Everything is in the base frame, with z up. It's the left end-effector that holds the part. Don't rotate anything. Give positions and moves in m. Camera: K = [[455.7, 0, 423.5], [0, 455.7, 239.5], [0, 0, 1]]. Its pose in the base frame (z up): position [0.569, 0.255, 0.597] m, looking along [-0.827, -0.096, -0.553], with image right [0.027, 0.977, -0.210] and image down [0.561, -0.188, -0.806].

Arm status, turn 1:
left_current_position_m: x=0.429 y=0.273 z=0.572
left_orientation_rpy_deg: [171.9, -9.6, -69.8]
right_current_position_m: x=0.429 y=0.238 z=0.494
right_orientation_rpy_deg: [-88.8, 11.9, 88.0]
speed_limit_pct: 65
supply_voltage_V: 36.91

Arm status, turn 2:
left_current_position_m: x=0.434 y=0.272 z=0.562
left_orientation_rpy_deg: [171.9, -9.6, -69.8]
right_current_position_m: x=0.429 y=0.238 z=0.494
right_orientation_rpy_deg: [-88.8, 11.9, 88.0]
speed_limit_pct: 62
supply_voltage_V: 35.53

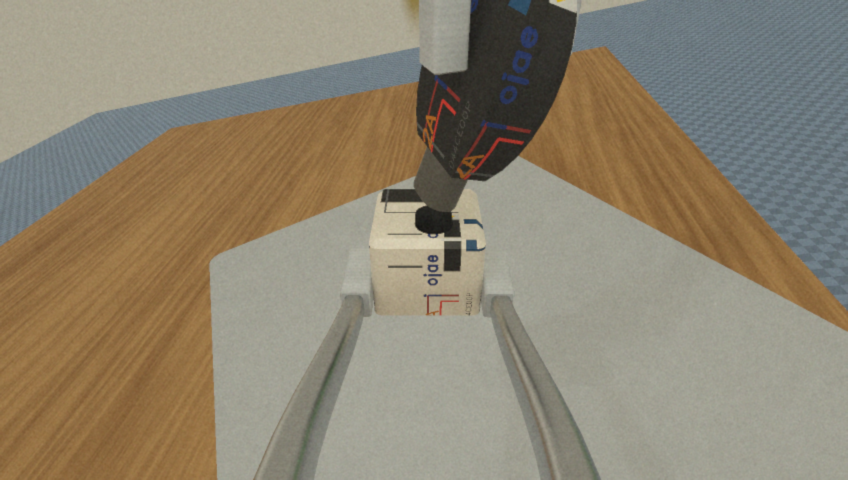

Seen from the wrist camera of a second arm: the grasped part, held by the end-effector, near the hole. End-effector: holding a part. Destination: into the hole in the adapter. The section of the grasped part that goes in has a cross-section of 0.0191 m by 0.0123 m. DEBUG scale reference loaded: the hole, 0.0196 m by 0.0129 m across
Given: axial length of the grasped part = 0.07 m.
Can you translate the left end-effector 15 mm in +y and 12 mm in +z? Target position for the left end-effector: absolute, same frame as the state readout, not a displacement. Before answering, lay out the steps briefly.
Now at x=0.434 y=0.272 z=0.562
Move by x=0.000 y=0.015 z=0.012
x: 0.434 + 0.000 = 0.434
y: 0.272 + 0.015 = 0.287
z: 0.562 + 0.012 = 0.574
=> x=0.434 y=0.287 z=0.574
